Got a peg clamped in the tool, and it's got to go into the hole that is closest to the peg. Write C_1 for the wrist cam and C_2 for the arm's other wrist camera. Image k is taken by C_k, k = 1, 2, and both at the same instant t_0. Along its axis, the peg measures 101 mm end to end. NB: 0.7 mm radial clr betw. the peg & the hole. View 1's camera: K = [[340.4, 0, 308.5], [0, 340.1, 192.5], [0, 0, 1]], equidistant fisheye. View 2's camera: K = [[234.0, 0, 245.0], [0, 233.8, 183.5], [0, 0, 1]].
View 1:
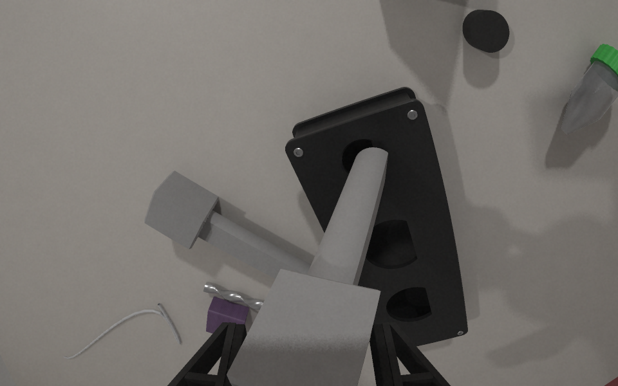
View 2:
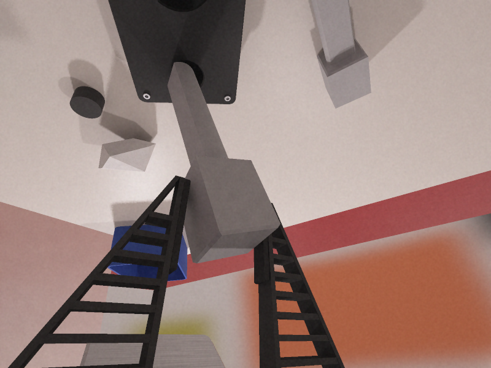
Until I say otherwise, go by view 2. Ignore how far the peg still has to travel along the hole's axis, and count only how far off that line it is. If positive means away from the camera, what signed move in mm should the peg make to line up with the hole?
+1.4 mm

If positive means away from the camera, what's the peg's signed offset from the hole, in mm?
-1.4 mm

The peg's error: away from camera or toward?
Toward the camera.

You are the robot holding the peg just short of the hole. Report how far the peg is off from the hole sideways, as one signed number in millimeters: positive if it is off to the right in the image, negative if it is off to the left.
-4.2 mm

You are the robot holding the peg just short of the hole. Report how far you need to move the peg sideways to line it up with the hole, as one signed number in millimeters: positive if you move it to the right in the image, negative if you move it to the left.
+4.2 mm

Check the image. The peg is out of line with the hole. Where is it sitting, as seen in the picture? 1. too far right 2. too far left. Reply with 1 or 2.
2

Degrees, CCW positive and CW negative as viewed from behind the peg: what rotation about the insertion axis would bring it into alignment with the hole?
23°

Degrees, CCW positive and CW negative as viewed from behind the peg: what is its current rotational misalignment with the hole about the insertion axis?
-23°

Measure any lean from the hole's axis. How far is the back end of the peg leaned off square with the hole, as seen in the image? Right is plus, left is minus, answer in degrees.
13°
